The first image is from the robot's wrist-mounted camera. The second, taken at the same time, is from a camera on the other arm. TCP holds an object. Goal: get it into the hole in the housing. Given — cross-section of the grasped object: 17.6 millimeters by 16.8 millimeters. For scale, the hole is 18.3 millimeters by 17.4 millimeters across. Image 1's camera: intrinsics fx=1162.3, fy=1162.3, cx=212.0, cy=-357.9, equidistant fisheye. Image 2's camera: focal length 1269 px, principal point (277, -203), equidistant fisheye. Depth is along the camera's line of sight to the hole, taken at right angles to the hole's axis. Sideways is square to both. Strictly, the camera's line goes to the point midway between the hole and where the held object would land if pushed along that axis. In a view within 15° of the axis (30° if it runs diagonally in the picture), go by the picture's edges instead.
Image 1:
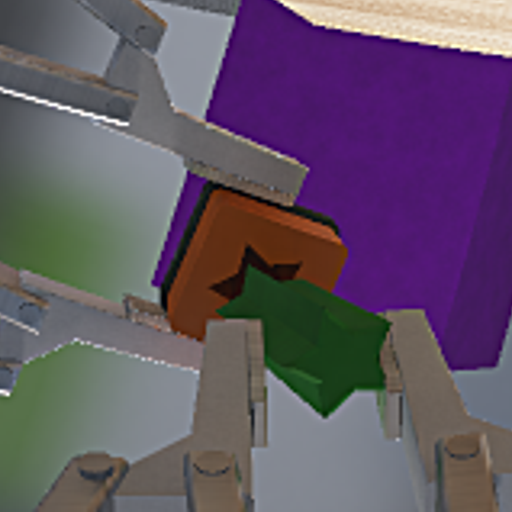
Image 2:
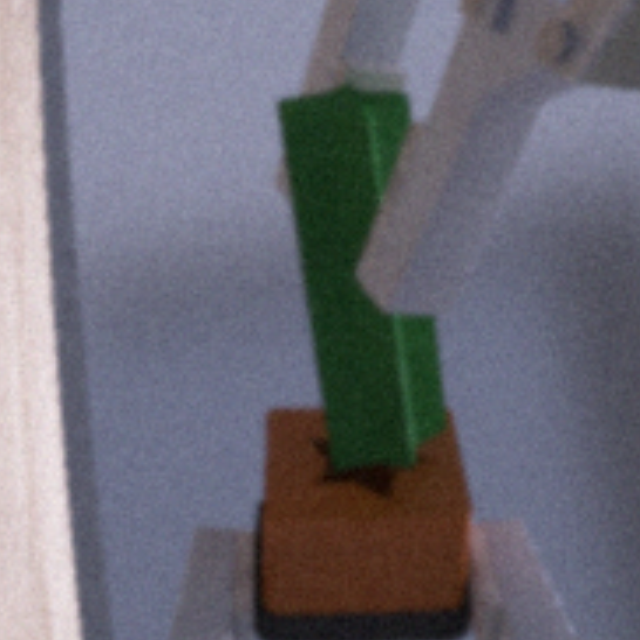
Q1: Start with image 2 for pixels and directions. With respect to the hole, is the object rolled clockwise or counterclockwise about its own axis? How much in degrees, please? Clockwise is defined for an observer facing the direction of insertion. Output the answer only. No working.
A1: Counterclockwise, 4°
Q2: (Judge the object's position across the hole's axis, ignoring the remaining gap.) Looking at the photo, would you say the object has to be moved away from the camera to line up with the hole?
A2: No
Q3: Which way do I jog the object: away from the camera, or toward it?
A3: toward
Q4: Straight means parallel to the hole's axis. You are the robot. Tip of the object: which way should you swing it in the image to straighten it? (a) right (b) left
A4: b
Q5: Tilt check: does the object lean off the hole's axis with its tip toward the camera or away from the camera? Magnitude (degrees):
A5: Toward, 4°
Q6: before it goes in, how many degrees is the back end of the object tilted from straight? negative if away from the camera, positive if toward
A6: -4°
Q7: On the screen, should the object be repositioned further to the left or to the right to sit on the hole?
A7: It should be repositioned further to the left.
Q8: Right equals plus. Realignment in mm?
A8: -2.6 mm
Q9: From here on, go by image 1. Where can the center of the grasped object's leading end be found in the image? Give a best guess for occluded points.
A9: (263, 307)
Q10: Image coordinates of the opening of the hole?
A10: (259, 289)
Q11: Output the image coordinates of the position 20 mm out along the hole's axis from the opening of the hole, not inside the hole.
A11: (270, 317)
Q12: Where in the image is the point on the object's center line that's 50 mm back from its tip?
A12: (339, 359)
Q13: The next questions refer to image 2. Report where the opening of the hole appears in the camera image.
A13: (363, 460)
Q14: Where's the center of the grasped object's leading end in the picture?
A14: (383, 445)
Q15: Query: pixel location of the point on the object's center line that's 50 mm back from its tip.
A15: (339, 121)
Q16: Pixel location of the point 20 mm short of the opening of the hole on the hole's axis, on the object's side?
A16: (368, 345)
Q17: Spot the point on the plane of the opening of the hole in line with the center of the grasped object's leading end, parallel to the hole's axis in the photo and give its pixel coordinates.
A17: (383, 452)
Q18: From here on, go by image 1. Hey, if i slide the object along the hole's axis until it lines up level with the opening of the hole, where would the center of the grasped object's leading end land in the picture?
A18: (262, 305)
